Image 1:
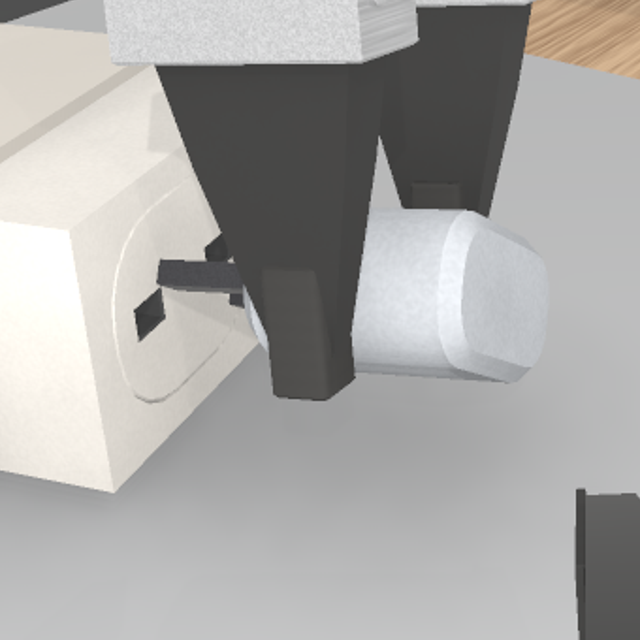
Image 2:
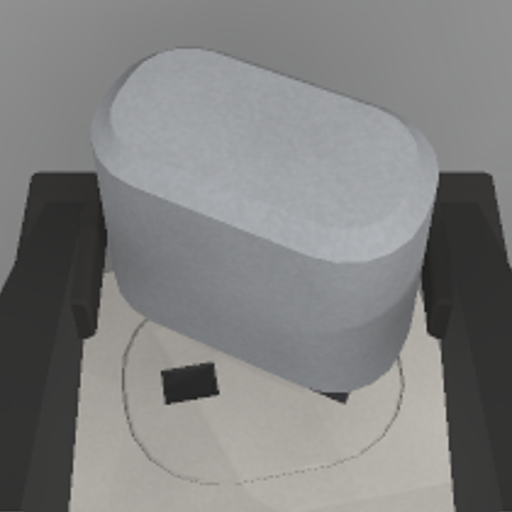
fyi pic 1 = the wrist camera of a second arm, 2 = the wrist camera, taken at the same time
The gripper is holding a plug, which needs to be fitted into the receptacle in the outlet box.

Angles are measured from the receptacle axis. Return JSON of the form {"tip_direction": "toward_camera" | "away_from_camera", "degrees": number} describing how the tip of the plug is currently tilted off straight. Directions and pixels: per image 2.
{"tip_direction": "away_from_camera", "degrees": 6}
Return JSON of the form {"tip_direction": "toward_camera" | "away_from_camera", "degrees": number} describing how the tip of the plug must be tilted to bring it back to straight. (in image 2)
{"tip_direction": "toward_camera", "degrees": 6}
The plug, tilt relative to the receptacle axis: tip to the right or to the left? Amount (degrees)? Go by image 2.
1° left
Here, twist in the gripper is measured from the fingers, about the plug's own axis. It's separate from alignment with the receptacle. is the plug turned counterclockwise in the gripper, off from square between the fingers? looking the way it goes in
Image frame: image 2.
no
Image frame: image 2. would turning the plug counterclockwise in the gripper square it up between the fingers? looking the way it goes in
yes
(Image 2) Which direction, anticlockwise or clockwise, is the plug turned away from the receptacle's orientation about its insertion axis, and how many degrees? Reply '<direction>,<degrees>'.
clockwise,36
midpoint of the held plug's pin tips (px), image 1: (203, 285)
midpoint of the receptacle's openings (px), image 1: (185, 282)
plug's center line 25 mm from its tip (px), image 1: (341, 292)
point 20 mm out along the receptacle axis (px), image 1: (295, 299)
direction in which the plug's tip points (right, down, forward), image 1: [-0.93, -0.03, 0.37]
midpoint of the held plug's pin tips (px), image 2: (261, 356)
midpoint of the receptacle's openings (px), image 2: (261, 370)
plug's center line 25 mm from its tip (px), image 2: (261, 264)
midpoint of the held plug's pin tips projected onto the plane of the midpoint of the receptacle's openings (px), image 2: (262, 369)
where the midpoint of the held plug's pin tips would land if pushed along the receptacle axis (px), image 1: (185, 282)
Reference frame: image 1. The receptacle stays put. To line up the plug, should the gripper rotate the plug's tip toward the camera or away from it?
Rotate the tip 3° toward the camera.
